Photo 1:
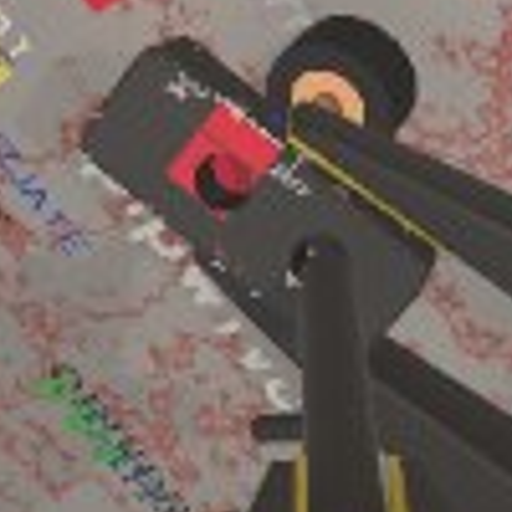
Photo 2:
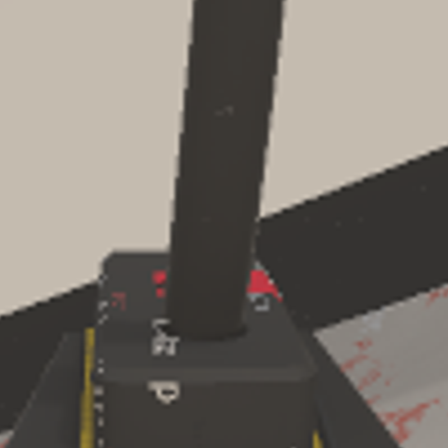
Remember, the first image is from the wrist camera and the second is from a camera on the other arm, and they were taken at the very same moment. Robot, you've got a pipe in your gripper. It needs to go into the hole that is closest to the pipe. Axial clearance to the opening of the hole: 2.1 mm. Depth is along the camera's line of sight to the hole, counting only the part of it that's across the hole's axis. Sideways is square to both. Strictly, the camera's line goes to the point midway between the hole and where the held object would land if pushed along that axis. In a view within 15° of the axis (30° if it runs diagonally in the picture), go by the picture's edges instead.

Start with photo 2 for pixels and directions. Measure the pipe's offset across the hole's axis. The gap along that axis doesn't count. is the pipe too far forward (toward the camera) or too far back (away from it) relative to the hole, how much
too far forward, 2.3 mm
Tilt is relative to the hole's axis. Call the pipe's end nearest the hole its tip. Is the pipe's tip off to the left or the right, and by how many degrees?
The left, 5°
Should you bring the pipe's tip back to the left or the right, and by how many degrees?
The right, 5°
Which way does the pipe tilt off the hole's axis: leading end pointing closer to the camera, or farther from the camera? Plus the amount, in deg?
11° farther
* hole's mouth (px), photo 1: (320, 262)
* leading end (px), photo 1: (327, 277)
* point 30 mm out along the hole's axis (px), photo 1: (281, 326)
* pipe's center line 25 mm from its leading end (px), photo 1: (332, 342)
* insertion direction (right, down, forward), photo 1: [0.20, -0.29, 0.94]
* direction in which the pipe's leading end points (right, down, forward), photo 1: [-0.01, -0.36, 0.93]
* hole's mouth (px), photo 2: (205, 329)
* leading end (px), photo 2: (203, 316)
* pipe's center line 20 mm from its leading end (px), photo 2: (223, 145)
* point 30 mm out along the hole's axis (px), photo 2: (208, 62)
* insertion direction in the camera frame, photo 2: [0.00, 0.99, 0.14]
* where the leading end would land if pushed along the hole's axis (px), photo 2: (203, 334)
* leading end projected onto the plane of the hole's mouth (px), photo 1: (330, 273)
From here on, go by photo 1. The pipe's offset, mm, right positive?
2.2 mm
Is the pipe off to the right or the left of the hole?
It's off to the right.
